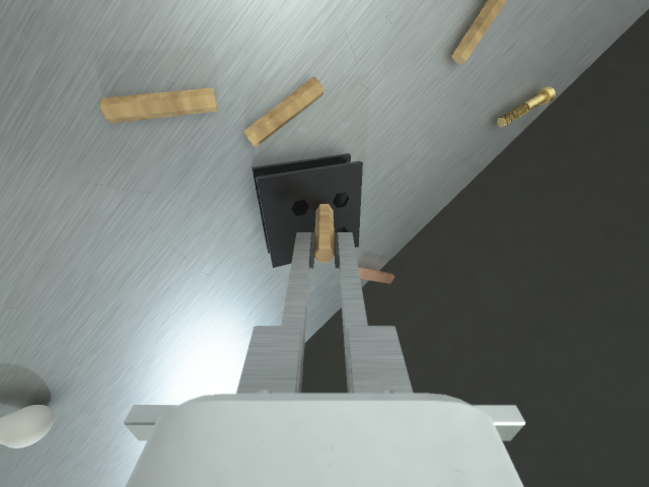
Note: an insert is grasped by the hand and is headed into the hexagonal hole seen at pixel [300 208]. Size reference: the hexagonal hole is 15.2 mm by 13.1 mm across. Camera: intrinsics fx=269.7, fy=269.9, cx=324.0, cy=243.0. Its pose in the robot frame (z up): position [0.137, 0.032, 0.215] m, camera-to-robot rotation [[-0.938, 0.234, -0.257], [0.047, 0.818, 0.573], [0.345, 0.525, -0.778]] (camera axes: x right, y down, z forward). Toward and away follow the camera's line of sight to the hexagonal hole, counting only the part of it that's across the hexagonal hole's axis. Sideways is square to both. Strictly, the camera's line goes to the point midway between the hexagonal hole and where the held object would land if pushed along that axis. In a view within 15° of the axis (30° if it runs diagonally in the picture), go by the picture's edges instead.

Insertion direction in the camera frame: [-0.34, -0.53, 0.78]
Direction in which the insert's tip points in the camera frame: [0.00, -0.55, 0.84]
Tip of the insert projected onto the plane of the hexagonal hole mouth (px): (323, 208)

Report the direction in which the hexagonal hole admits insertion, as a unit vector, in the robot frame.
[0.00, 0.00, -1.00]

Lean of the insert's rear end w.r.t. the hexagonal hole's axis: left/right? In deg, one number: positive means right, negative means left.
-17

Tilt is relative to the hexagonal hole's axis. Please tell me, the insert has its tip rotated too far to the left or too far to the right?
Too far to the right.

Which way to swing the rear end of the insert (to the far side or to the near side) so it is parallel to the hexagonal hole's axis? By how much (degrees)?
Far side, 11°

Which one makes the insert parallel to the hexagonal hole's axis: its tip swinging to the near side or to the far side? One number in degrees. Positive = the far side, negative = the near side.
-11

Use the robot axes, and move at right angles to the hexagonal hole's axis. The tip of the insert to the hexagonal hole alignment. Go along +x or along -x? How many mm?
+x, 19 mm

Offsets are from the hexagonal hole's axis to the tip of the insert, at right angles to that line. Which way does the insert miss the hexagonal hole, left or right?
right

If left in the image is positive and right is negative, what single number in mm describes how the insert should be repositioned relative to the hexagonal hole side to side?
+15 mm

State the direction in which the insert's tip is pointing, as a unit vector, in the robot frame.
[-0.34, 0.03, -0.94]

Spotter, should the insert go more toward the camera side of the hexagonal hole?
Yes

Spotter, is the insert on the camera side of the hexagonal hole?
No
